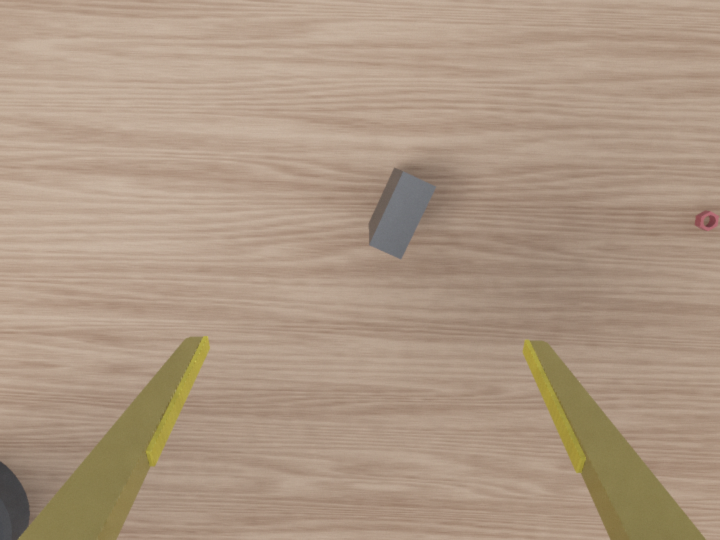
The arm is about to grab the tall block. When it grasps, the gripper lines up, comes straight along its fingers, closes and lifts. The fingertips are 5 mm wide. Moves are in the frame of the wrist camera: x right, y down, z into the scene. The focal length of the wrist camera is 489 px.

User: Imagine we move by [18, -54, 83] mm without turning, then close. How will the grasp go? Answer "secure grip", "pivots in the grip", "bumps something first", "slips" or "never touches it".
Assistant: secure grip

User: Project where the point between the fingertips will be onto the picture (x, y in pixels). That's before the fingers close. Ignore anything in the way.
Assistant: [401, 200]

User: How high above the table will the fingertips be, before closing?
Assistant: 49 mm

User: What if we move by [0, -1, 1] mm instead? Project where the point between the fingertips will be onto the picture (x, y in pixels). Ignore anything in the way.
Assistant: [365, 341]

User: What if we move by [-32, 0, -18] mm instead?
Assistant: [244, 354]

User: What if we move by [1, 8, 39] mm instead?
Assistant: [366, 348]

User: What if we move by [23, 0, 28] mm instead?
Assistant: [429, 331]

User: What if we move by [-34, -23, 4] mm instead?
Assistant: [253, 265]

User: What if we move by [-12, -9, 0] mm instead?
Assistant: [325, 314]

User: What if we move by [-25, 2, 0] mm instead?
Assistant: [279, 351]

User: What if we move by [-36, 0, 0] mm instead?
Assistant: [245, 343]
